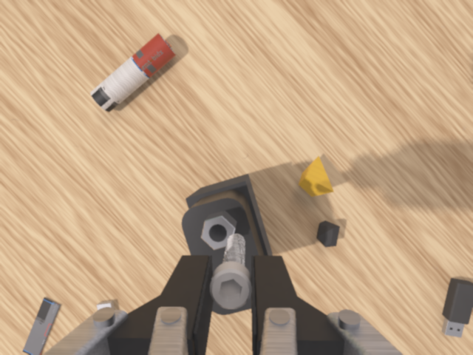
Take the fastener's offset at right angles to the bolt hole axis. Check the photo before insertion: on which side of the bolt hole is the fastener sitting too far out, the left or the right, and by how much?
The right, 9.1 mm
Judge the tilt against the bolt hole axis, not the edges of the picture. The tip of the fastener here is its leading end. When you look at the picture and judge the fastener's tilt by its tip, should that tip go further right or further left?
The tip should go further right.
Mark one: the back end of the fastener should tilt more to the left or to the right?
left
